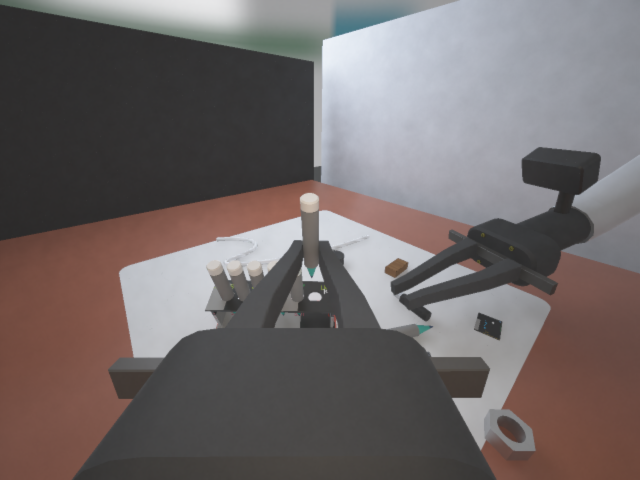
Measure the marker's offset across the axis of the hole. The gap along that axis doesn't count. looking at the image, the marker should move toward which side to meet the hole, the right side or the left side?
the right side

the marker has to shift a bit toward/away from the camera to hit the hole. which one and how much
away, 2.7 mm

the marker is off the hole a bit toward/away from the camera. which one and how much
toward, 2.7 mm
